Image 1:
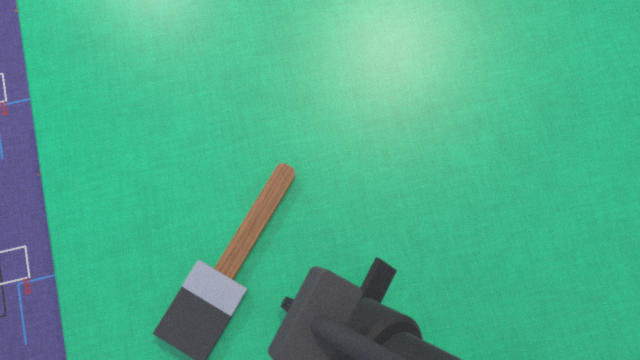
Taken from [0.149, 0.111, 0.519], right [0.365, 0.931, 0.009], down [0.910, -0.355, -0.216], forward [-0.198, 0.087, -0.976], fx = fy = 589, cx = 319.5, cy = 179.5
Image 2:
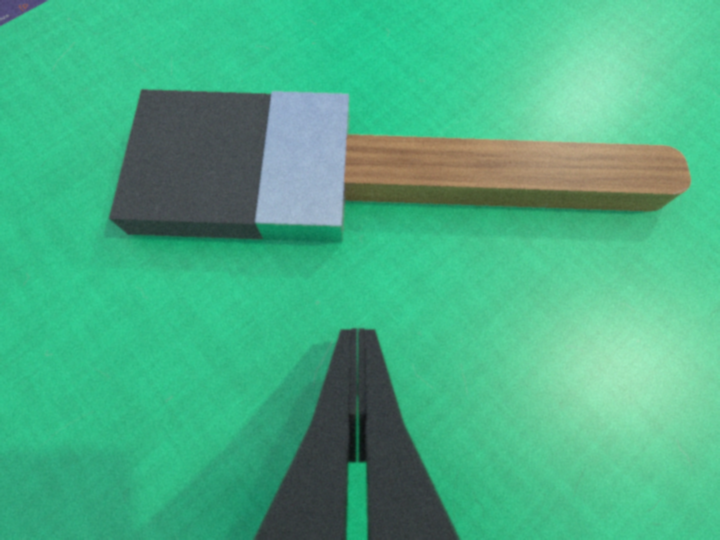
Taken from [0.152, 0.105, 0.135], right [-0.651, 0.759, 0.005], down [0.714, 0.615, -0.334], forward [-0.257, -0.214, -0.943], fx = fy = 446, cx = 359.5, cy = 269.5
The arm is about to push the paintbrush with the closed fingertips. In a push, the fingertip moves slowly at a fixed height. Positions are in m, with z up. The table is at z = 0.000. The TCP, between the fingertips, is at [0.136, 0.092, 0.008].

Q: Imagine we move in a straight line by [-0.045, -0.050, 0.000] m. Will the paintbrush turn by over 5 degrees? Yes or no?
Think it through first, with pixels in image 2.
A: The push goes from [357, 349] to [332, 148].
In image 2, it goes mostly up.
The center of mass is at [345, 167].
The push's line passes left of the center of mass.
Pushing up, left of the center of mass, turns it clockwise.
Answer: Yes
